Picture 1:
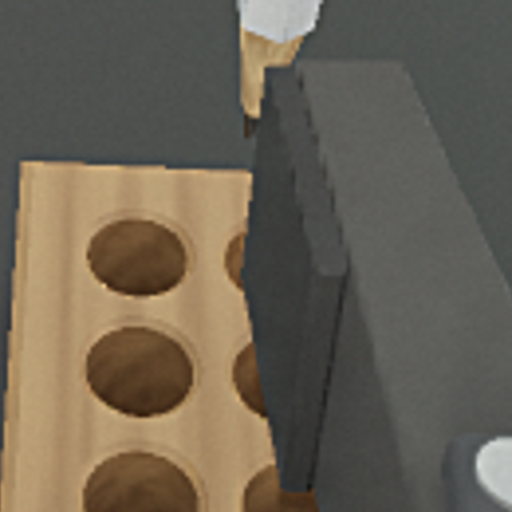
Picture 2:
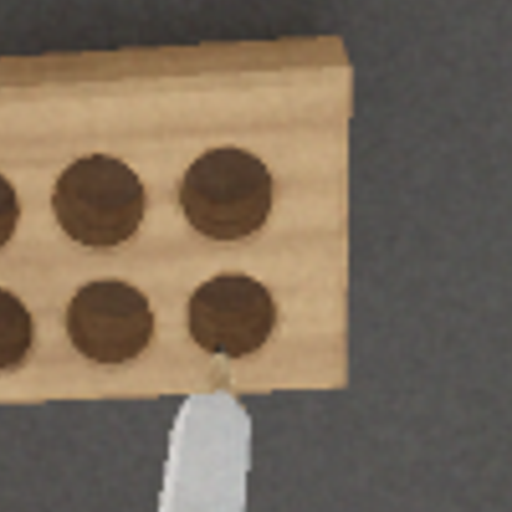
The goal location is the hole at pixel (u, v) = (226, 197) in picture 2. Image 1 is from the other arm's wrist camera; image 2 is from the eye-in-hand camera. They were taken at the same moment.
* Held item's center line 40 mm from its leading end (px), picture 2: (204,487)
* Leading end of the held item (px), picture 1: (248,136)
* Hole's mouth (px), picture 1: (137,251)
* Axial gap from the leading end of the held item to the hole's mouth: 27 mm
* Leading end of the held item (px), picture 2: (221,345)
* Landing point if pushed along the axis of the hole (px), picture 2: (220,280)
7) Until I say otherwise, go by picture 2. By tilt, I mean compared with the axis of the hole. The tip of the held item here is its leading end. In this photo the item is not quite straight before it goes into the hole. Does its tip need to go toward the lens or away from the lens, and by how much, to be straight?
Away from the lens, 3°
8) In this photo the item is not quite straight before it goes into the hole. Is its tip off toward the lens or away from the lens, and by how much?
Toward the lens, 3°
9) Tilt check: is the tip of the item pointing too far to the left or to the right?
right
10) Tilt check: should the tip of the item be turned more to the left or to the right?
left
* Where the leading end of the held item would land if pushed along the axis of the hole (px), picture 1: (231,264)
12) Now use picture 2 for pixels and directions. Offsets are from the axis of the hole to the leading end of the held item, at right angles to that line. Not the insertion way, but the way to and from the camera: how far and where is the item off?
14 mm too far from the camera
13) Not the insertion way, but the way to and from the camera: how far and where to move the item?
14 mm closer to the camera
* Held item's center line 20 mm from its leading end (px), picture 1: (270,34)
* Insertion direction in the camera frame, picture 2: [0.05, -0.55, 0.83]
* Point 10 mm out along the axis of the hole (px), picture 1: (141,206)
